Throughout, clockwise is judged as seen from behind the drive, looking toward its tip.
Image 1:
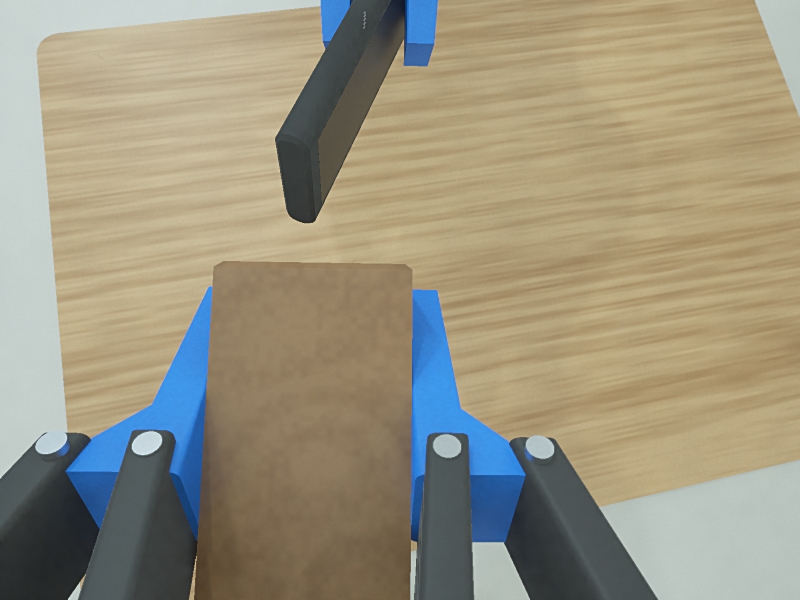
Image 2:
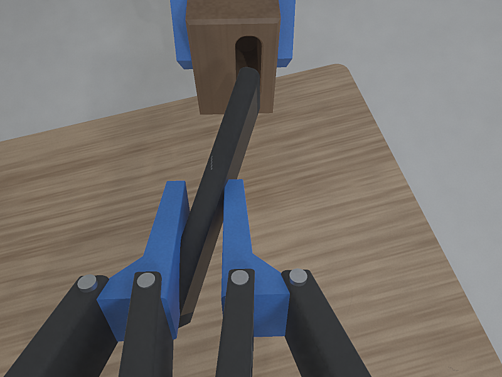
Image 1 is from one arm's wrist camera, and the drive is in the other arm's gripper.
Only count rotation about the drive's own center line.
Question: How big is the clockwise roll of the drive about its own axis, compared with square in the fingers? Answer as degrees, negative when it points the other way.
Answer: -3
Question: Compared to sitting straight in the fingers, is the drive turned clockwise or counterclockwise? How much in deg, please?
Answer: 3° counterclockwise
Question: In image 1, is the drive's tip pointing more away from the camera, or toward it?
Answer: Toward
